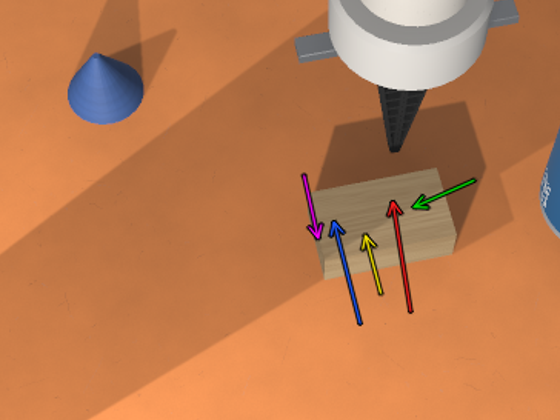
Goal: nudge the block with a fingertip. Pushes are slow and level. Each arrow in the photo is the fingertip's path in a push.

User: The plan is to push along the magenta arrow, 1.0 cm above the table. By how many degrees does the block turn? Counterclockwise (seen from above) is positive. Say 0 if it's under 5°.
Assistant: 26

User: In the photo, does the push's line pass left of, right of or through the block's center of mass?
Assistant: Left of it

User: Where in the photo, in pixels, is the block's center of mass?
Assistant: (380, 223)

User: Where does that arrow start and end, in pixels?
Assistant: From (304, 175) to (318, 237)
